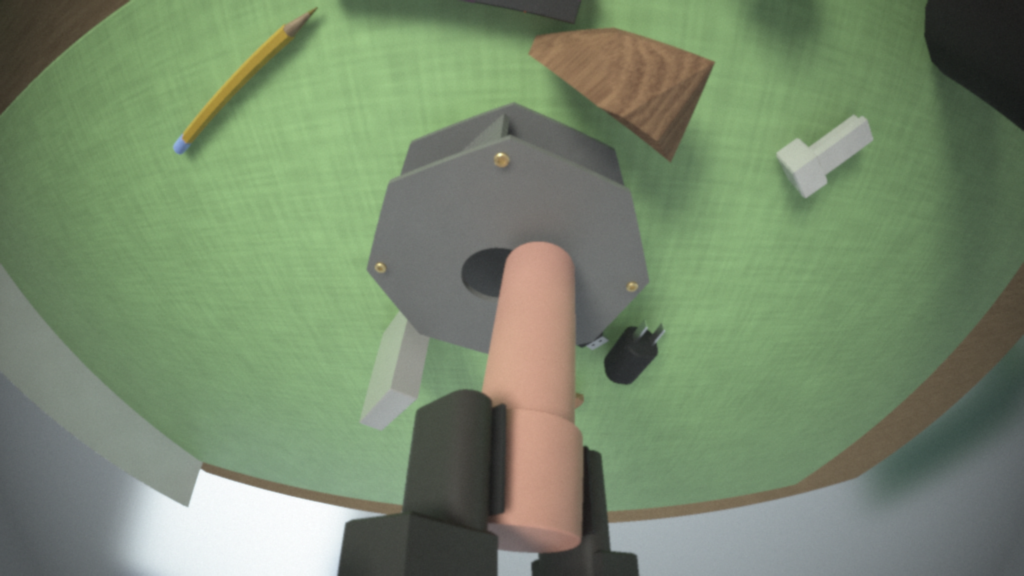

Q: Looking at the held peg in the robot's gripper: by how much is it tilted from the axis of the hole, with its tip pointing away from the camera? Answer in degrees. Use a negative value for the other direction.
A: 4
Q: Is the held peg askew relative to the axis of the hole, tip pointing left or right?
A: right
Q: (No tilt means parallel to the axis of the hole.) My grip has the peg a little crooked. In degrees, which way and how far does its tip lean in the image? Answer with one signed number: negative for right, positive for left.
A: -4°
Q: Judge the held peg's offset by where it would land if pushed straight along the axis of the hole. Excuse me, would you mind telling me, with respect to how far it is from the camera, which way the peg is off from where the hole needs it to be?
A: Too near the camera
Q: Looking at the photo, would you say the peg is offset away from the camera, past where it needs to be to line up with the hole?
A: No
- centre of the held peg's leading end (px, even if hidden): (539, 267)
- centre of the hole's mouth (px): (499, 277)
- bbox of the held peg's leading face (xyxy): [509, 242, 570, 290]
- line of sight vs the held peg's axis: 39°
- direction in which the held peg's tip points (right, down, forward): [0.09, -0.66, 0.74]
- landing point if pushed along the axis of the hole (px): (539, 261)
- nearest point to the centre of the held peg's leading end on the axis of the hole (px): (498, 283)
